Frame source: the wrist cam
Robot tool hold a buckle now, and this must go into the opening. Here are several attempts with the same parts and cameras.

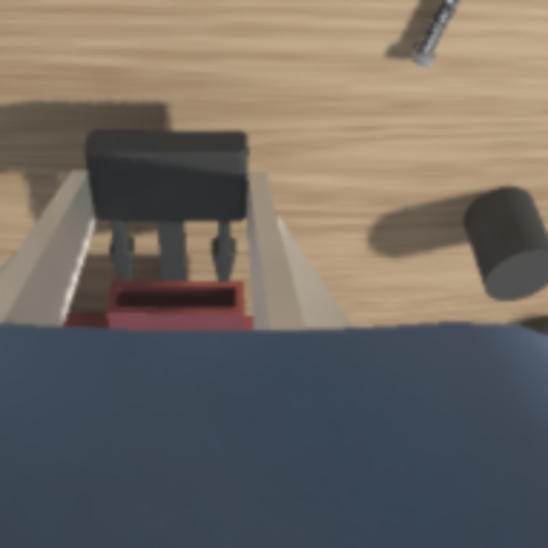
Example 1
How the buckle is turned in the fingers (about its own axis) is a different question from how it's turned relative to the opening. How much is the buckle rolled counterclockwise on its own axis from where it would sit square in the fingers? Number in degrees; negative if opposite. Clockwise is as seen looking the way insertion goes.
0

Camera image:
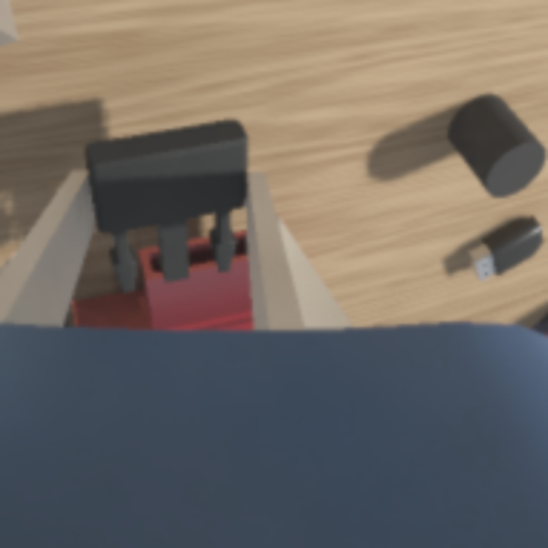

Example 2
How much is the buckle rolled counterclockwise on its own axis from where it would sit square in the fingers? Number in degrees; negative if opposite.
+15

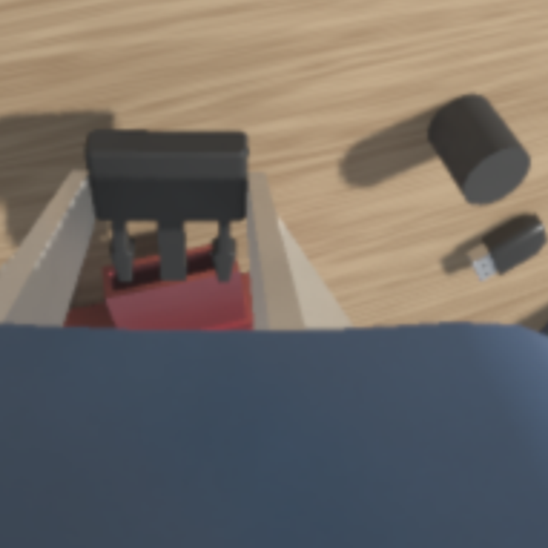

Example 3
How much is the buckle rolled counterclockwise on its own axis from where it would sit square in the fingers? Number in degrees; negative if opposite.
0

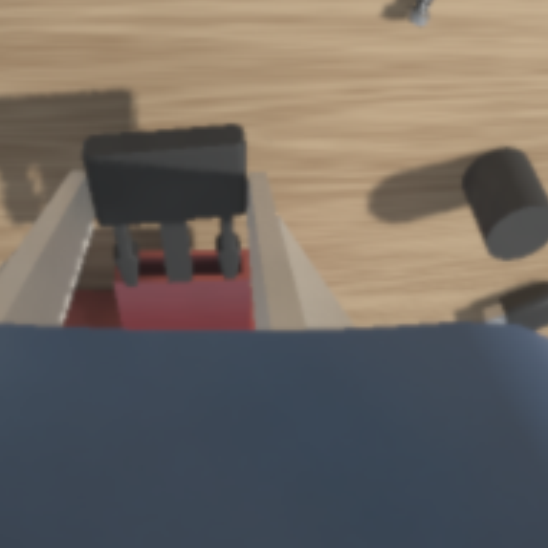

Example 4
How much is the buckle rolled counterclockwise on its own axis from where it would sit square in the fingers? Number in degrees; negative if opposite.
+4

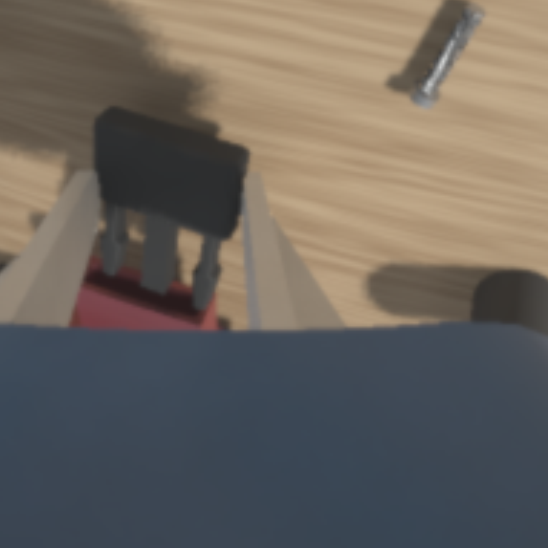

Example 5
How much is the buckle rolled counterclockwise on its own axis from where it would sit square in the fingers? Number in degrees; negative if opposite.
-22

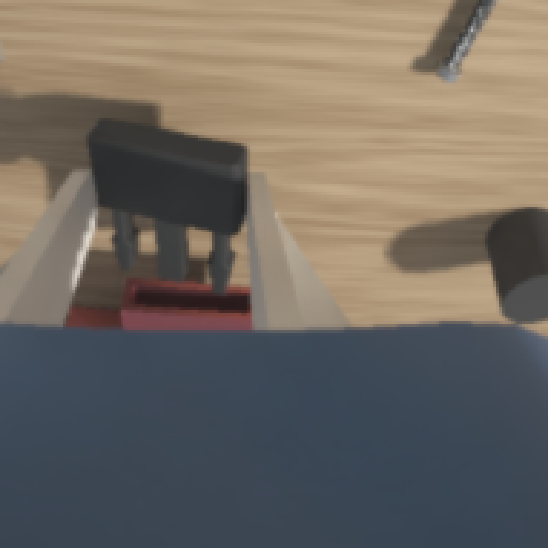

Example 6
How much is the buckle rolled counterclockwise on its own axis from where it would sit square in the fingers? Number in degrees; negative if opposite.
-17

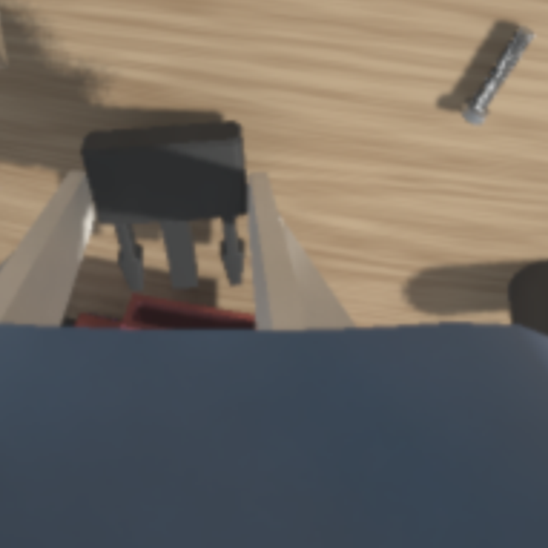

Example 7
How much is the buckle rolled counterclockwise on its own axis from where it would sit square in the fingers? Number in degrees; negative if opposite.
0

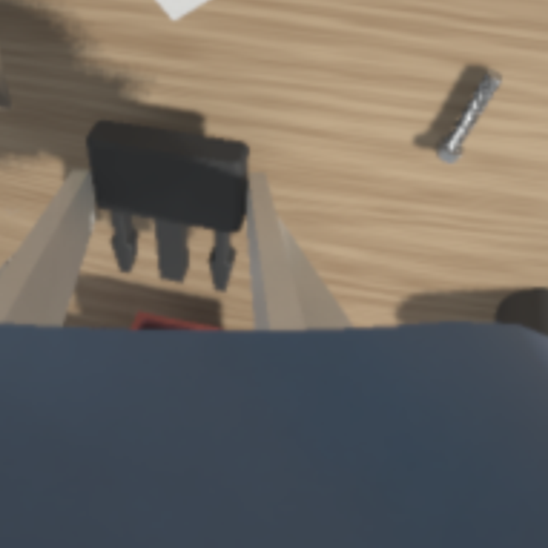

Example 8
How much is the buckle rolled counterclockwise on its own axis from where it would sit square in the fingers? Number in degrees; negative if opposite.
-13
